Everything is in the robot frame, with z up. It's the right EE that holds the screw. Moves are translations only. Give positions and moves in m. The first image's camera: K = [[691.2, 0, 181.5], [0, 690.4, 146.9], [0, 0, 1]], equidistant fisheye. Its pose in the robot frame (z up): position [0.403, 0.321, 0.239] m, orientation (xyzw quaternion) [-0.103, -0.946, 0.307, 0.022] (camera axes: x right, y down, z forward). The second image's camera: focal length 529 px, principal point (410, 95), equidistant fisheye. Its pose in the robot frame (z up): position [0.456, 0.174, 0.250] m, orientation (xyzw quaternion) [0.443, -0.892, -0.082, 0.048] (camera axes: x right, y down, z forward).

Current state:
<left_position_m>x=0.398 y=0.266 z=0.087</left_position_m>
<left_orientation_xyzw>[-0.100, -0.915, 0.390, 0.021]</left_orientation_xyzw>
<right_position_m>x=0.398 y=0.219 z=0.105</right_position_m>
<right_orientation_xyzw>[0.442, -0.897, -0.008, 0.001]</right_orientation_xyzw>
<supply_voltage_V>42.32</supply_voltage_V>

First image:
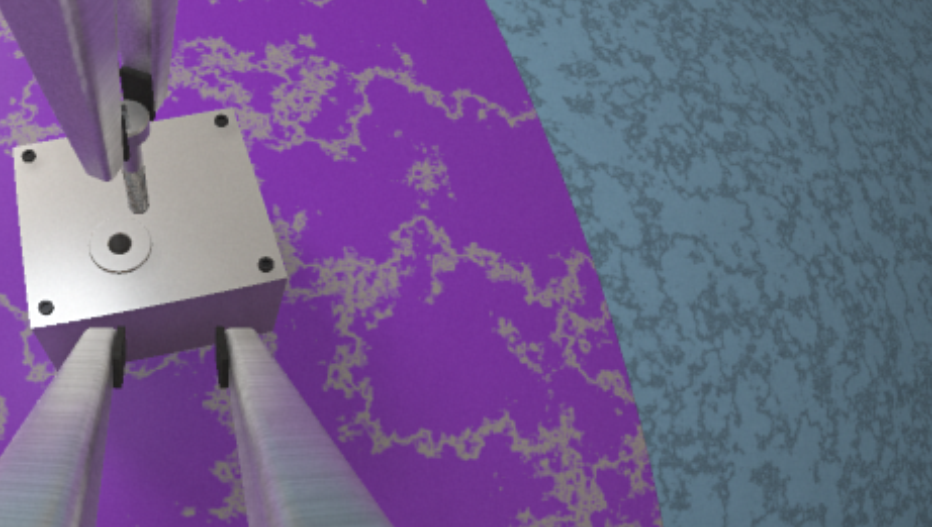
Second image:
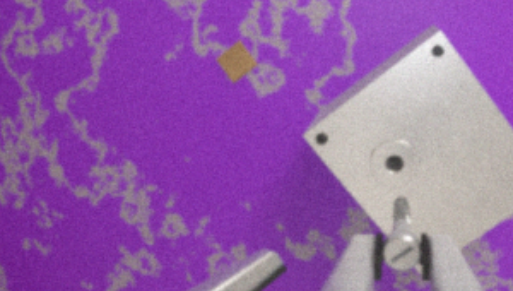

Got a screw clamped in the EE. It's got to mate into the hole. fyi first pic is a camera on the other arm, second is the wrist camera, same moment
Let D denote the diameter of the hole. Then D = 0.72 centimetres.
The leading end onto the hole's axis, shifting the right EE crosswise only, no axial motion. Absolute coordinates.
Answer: x=0.406 y=0.217 z=0.105
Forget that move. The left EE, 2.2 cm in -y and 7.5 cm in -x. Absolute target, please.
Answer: x=0.323 y=0.244 z=0.087
